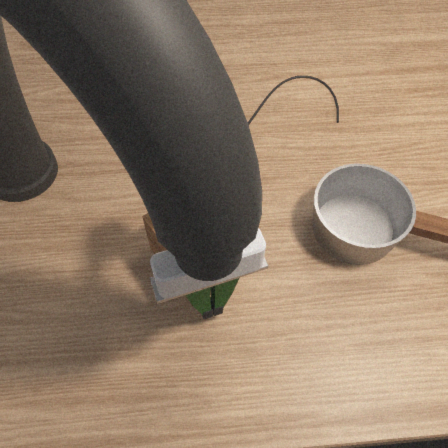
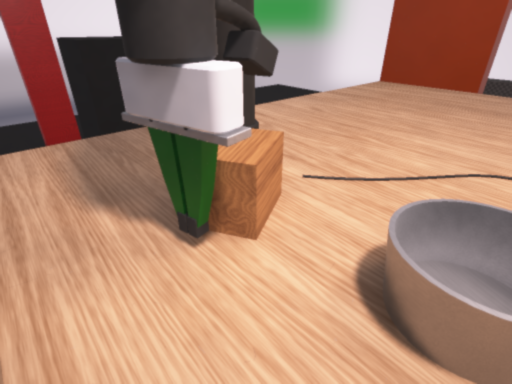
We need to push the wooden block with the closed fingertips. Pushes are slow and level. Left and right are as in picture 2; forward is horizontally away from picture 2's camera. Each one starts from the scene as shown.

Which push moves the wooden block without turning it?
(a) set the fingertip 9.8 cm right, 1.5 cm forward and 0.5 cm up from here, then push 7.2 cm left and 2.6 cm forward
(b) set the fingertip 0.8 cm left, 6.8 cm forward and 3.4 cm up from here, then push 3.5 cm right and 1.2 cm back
(b)
